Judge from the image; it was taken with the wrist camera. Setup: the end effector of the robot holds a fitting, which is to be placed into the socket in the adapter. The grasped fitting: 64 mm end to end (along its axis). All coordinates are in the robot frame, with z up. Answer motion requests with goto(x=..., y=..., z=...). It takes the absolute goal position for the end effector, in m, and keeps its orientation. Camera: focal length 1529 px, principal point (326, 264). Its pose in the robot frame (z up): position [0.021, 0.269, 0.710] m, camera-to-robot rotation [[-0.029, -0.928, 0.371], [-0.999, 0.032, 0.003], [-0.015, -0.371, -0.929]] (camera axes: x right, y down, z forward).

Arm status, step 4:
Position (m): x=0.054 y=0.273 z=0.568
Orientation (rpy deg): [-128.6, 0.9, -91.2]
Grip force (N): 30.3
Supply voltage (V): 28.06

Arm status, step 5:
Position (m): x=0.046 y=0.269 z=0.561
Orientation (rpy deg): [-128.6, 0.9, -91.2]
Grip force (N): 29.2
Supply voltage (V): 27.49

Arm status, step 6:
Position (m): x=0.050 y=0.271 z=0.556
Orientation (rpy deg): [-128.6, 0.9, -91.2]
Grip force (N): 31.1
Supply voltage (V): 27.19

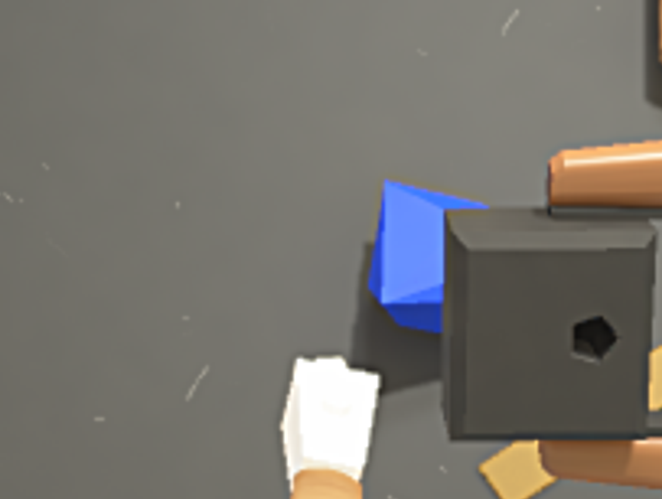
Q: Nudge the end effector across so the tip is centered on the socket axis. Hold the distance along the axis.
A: goto(x=0.053, y=0.237, z=0.558)
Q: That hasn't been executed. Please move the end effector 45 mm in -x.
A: goto(x=0.005, y=0.271, z=0.556)
